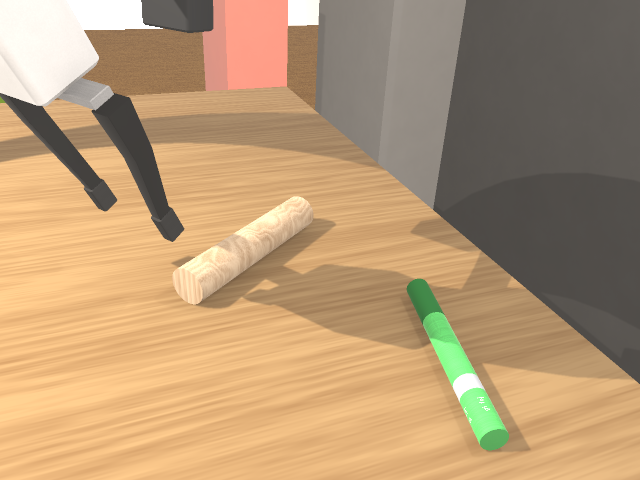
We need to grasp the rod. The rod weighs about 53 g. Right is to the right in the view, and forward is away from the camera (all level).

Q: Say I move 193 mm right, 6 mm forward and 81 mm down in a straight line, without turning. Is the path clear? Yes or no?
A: No
